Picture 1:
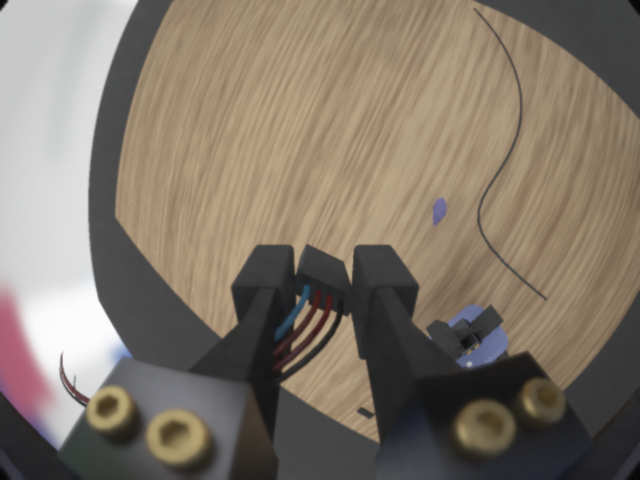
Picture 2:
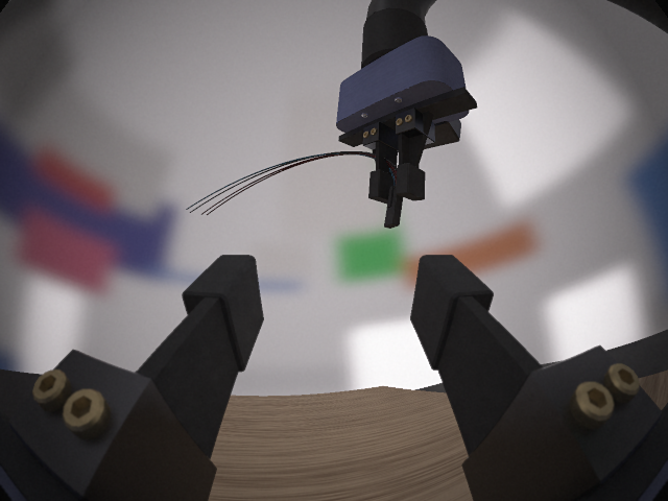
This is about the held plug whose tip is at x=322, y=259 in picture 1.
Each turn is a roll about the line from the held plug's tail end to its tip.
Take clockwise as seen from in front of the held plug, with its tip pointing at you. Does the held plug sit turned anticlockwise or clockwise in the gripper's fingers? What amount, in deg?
anticlockwise, 26.5°
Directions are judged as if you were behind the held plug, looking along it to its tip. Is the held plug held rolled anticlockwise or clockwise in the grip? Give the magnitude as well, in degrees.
clockwise, 26.5°
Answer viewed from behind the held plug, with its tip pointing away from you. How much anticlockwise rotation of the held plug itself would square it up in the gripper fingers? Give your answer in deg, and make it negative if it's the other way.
+26.5
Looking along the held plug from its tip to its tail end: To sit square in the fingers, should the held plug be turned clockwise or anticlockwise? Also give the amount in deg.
clockwise, 26.5°
